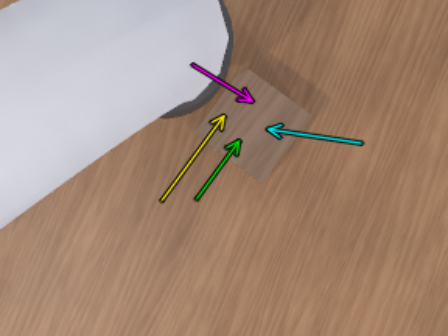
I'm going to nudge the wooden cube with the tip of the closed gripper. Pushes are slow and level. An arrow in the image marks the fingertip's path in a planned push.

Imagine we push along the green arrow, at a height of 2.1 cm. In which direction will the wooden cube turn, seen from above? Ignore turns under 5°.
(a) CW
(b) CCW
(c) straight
c
